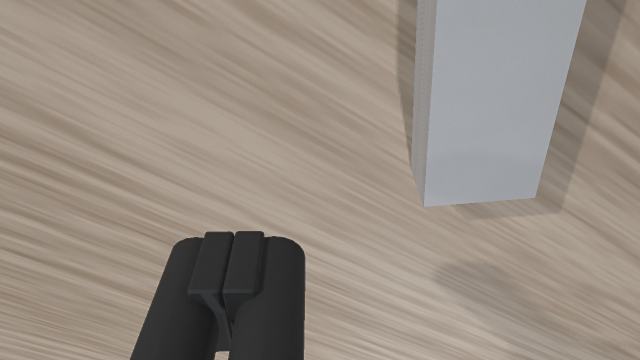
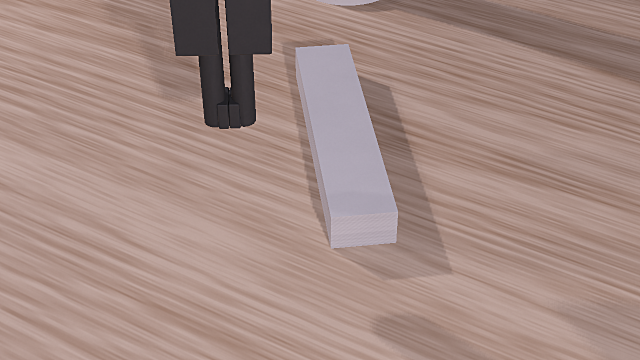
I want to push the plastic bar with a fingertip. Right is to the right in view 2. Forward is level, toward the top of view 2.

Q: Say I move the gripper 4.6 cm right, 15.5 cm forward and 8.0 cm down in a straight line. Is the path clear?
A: No.
